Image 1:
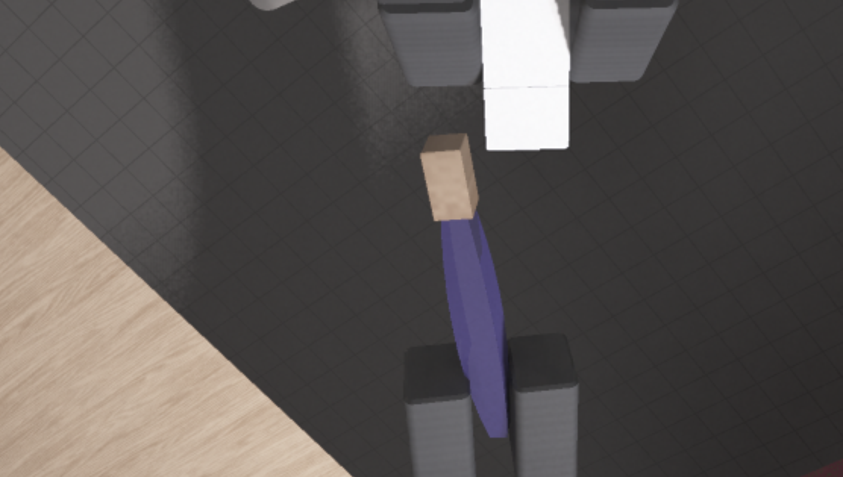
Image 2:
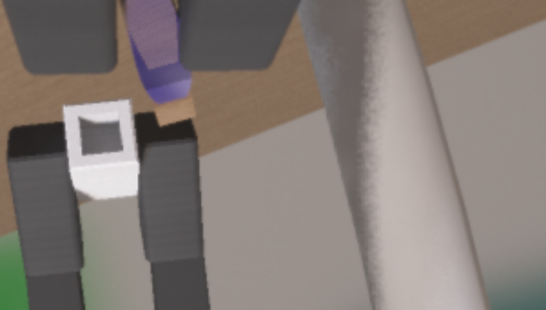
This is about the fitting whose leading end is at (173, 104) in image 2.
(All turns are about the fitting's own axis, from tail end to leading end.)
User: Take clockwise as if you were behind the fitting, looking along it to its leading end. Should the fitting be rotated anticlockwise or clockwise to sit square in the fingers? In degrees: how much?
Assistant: clockwise, 13°
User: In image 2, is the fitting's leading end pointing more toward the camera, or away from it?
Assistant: away
